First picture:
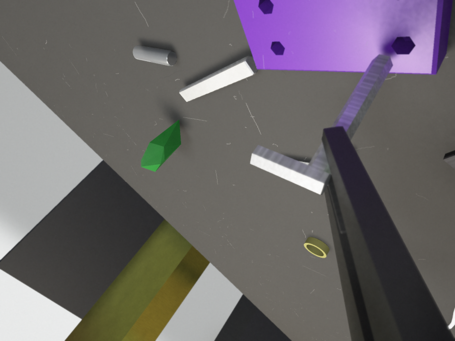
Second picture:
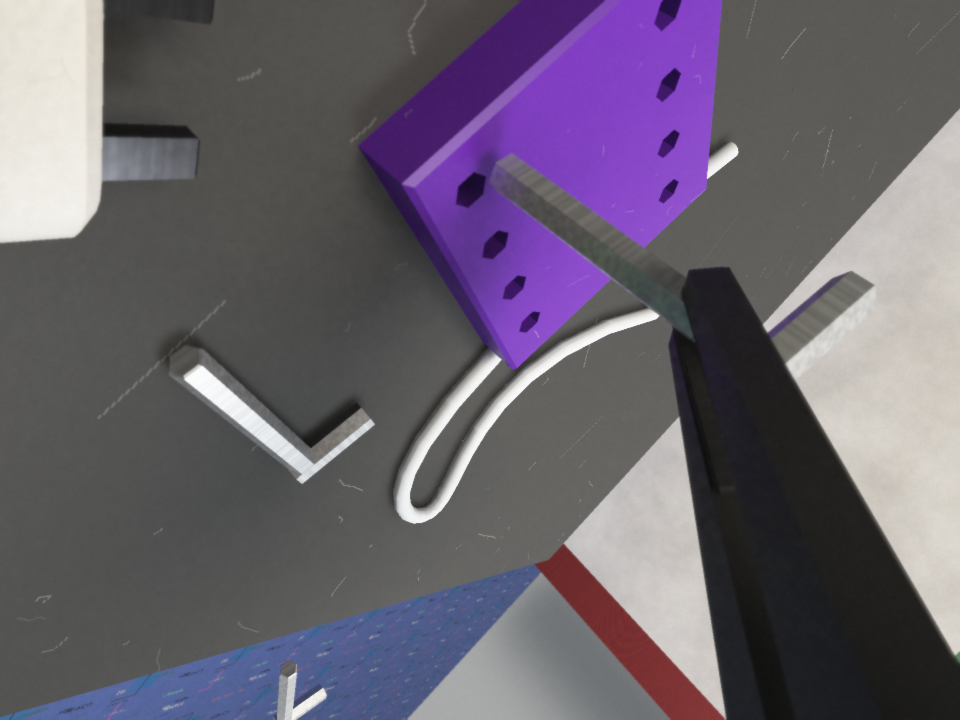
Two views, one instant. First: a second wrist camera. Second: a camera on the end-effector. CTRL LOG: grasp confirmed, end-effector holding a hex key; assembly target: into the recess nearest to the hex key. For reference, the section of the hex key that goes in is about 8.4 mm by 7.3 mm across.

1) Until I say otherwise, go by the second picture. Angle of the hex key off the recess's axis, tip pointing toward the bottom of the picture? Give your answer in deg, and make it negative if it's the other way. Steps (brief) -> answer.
Tip at [502, 171]
30 mm back along its center line: [610, 250]
If it were straight, that would be at [610, 254]
The difference has a component of 2.0 px toward the top of the picture
At about 5.69 px/mm, that's 2.0 / 5.69 = 0.4 mm
Its rear end leans asin(0.4 / 30) = 1° that way, so its tip points toward the bottom of the picture
So: +1

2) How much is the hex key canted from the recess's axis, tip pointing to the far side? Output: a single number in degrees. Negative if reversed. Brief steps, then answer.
Tip at [502, 171]
30 mm back along its center line: [610, 250]
If it were straight, that would be at [610, 254]
The difference has a component of 2.4 px to the near side
At about 2.26 px/mm, that's 2.4 / 2.26 = 1.1 mm
Its rear end leans asin(1.1 / 30) = 2° that way, so its tip points to the far side
So: +2

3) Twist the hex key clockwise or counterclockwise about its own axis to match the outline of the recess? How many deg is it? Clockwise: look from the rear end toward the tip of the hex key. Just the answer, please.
15° counterclockwise

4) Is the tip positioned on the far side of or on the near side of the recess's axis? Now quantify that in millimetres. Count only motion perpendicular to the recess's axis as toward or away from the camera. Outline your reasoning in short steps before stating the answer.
The second picture: tip at [502, 171], recess at [471, 190]
The first picture: tip at [382, 62], recess at [403, 45]
Let g be the gap along the axis, d the offset away from the second picture's camera, and s the offset downward in the second picture
s ≈ -7.0 mm
In the second picture it looks 2.7 mm out along the axis: 0.8 g + 0.6 d + 0.02 s = 2.7
In the first picture it looks 8.1 mm out along the axis: 0.56 g - 0.59 d - 0.59 s = 8.1
Solving: g = 5.0 mm, d = -2.0 mm
So: 2.0 mm to the near side
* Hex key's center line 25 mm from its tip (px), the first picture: [359, 102]
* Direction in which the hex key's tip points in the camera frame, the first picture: [0.55, -0.74, 0.38]
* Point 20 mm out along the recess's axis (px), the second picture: [535, 242]
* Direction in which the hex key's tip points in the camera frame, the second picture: [-0.63, -0.62, 0.48]
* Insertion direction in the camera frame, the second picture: [-0.64, -0.63, 0.45]
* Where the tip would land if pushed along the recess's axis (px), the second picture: [486, 159]
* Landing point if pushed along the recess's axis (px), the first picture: [387, 55]
